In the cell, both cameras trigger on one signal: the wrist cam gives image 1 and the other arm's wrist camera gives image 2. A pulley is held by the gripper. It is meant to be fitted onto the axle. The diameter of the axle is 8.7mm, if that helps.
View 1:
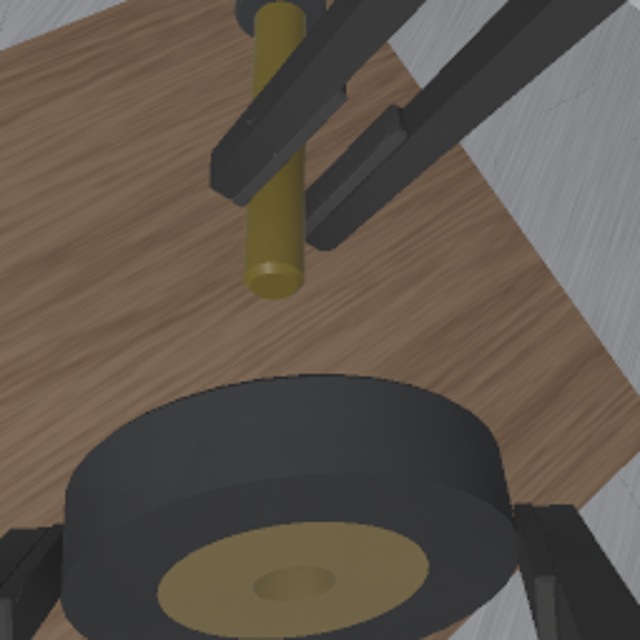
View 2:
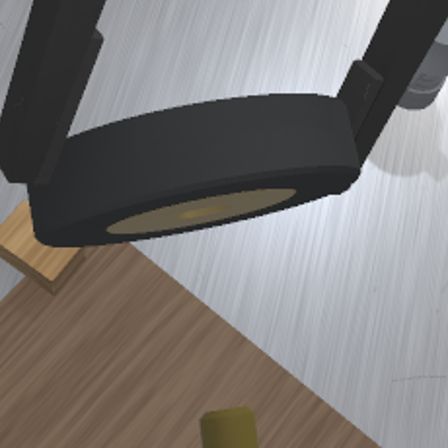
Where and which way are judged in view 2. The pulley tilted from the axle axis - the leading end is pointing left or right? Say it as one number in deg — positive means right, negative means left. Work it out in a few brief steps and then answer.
Leading end at [202, 212]
10 mm back along its center line: [190, 152]
If it were straight, that would be at [195, 152]
The difference has a component of 4.7 px left
At about 6.18 px/mm, that's 4.7 / 6.18 = 0.8 mm
Its tail end leans asin(0.8 / 10) = 5° that way, so its leading end points right
Answer: 5
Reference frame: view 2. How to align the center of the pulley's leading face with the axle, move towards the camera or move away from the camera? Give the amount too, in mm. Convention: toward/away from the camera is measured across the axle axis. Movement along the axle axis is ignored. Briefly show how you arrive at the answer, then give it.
View 2: leading end at [202, 212], axle at [226, 409]
View 1: leading end at [285, 486], axle at [273, 286]
Let g be the gap along the axis, d the offset away from view 2's camera, and s the offset to the right in view 2
s ≈ -0.2 mm
In view 2 it looks 30.4 mm out along the axis: 1.0 g = 30.4
In view 1 it looks 2.1 mm across the axis (right is positive): -0.51 d - 0.86 s = 2.1
Solving: g = 30.4 mm, d = -3.8 mm
Answer: Away, 3.8 mm
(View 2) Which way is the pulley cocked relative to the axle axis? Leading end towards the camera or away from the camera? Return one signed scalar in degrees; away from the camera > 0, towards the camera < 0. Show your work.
Leading end at [202, 212]
10 mm back along its center line: [190, 152]
If it were straight, that would be at [195, 152]
The difference has a component of 1.0 px towards the camera
At about 1.52 px/mm, that's 1.0 / 1.52 = 0.7 mm
Its tail end leans asin(0.7 / 10) = 4° that way, so its leading end points away from the camera
Answer: 4
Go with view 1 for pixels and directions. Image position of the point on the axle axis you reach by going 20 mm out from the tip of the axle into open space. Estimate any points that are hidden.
[270, 419]
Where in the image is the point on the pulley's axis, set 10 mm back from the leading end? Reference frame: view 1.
[293, 569]
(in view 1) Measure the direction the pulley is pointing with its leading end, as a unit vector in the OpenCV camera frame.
[-0.11, -0.69, 0.72]
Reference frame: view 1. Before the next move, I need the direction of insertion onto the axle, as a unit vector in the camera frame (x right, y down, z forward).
[-0.01, -0.70, 0.71]
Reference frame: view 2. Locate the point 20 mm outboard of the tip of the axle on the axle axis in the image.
[211, 280]
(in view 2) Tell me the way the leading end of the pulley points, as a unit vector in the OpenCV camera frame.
[0.21, 0.95, -0.21]
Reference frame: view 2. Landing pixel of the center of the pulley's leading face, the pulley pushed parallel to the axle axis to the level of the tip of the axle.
[225, 409]
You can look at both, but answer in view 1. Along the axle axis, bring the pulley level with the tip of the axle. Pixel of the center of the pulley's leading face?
[289, 273]
